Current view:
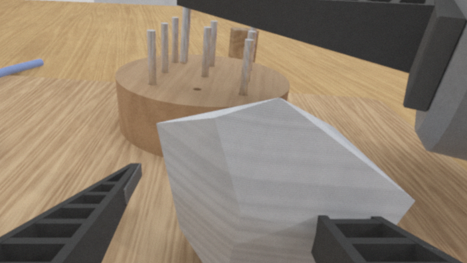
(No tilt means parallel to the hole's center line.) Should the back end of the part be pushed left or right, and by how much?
Left, 3°
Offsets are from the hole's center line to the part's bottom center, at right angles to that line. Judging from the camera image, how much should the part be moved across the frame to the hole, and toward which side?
8.3 mm toward the right
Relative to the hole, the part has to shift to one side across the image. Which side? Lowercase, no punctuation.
right
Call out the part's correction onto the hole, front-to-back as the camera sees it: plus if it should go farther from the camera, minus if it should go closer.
-4.8 mm
